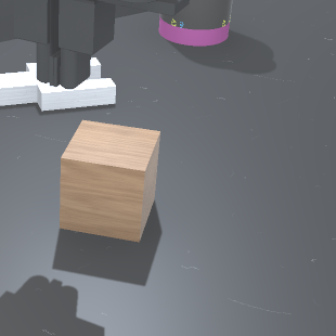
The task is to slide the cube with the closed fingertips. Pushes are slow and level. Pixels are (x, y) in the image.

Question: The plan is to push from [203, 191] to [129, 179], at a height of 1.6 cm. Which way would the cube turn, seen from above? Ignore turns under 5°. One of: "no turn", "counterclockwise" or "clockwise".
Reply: counterclockwise
